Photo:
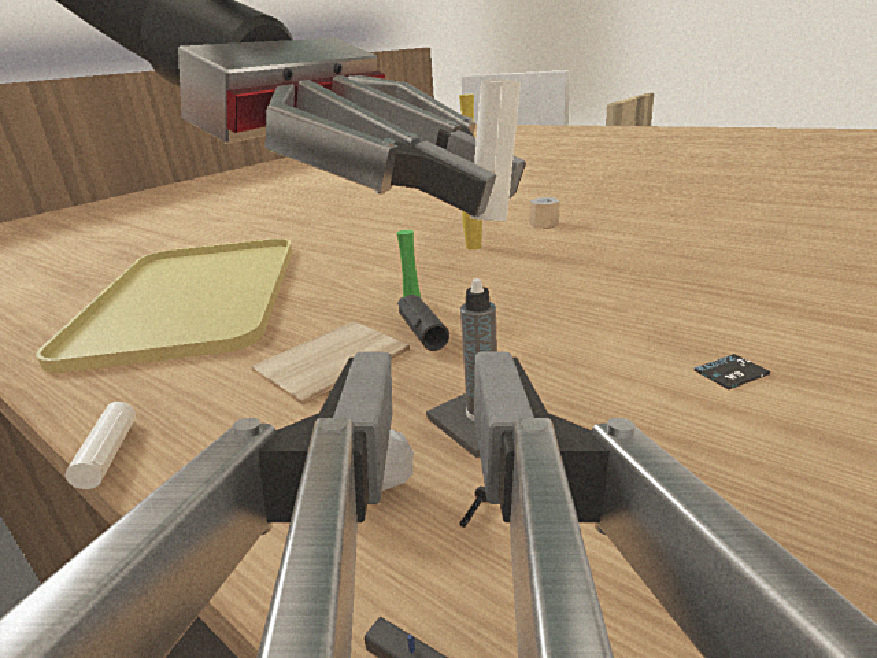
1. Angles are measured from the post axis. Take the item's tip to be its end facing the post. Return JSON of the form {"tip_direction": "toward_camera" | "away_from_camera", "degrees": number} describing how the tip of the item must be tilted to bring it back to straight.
{"tip_direction": "away_from_camera", "degrees": 11}
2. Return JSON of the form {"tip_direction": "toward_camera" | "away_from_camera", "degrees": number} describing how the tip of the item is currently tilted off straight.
{"tip_direction": "toward_camera", "degrees": 11}
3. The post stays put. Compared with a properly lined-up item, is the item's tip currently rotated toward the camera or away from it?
The tip is rotated 11° toward the camera.
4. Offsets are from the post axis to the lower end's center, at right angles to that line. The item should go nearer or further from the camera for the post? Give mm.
Further, 4.0 mm.
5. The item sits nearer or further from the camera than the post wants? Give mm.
Nearer, 4.0 mm.
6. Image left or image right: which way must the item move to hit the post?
Image left
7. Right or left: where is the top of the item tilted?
right
